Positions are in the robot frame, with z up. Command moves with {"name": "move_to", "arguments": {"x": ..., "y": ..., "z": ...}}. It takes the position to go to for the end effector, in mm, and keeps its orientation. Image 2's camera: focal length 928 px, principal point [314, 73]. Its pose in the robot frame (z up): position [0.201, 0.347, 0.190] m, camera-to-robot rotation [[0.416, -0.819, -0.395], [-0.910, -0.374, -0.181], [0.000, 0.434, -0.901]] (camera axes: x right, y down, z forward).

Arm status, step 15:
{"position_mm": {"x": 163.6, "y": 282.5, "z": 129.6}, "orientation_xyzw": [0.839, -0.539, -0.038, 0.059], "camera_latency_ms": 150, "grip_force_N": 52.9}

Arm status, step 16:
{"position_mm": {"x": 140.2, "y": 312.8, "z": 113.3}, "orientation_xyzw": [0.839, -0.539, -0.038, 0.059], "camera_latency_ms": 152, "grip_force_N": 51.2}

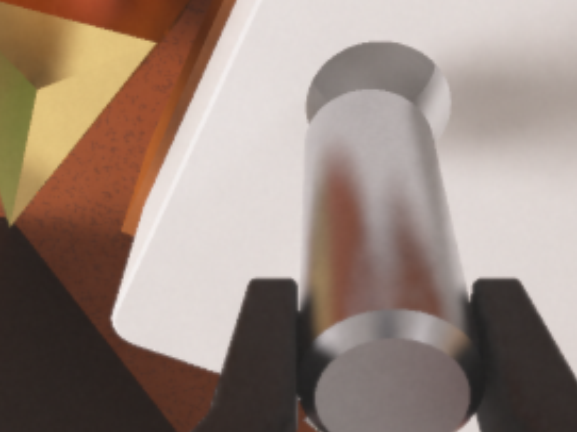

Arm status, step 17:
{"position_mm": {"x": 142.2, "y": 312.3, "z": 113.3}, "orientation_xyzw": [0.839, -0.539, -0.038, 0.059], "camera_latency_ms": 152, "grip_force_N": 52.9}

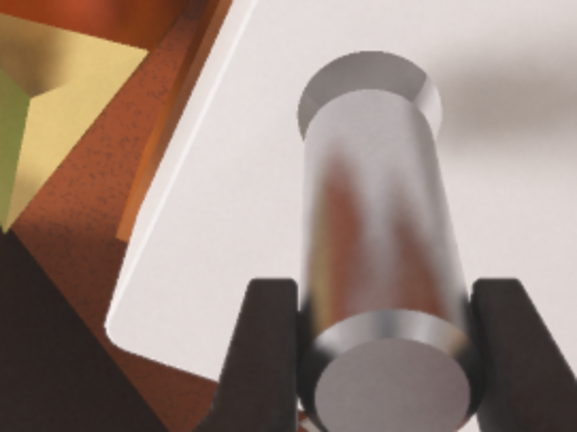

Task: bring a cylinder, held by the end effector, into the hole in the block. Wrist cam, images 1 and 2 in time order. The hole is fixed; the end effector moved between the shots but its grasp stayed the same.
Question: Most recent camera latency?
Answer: 152 ms
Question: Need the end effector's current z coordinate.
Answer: 113.3
